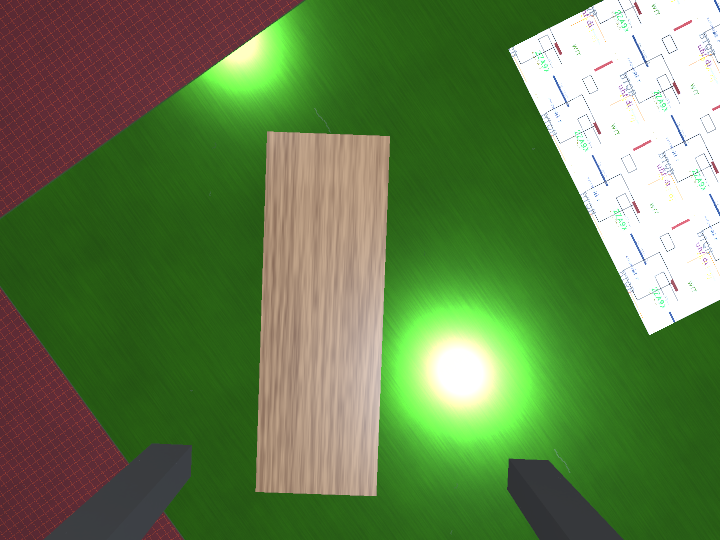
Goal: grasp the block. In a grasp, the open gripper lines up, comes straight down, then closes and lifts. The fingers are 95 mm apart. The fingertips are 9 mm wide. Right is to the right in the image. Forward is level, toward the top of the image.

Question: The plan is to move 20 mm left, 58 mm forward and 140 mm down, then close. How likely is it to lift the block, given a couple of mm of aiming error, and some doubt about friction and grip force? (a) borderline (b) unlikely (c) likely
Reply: c
